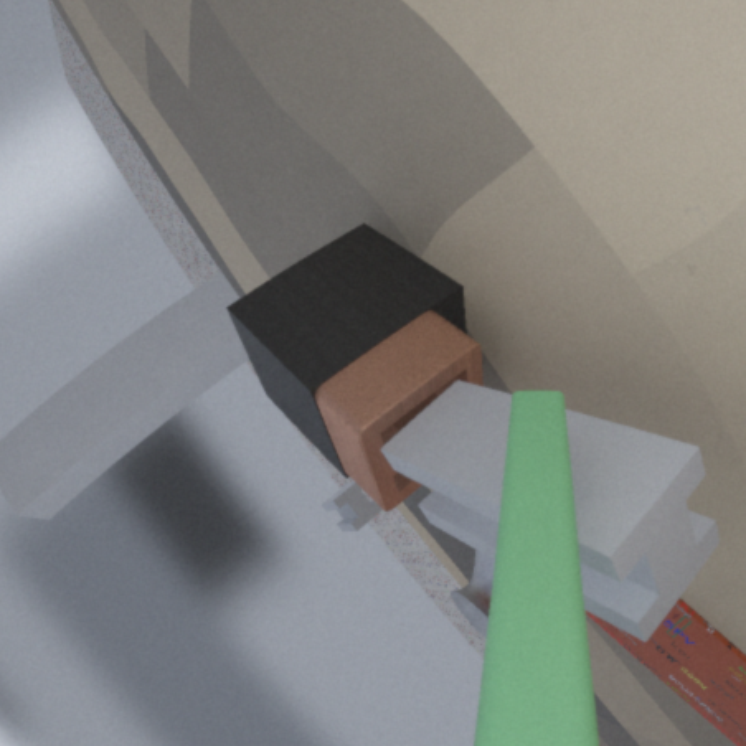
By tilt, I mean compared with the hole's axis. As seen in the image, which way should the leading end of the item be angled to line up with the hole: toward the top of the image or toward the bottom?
top

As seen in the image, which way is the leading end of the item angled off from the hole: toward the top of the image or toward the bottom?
bottom

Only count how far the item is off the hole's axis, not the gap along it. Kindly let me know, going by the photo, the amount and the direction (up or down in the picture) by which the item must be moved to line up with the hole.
Up, 1.5 mm

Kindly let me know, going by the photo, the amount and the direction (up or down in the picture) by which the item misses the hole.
Down, 1.5 mm

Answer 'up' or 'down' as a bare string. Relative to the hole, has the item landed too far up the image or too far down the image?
down

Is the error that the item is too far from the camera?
No

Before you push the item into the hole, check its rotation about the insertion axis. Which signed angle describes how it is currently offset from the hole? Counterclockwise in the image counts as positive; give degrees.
+2.9°

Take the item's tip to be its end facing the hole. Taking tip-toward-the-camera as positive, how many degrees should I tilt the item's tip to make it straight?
24.8 degrees

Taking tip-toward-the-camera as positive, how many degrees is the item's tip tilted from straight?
-24.8 degrees

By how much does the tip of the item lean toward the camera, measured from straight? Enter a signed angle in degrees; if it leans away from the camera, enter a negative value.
-24.8°
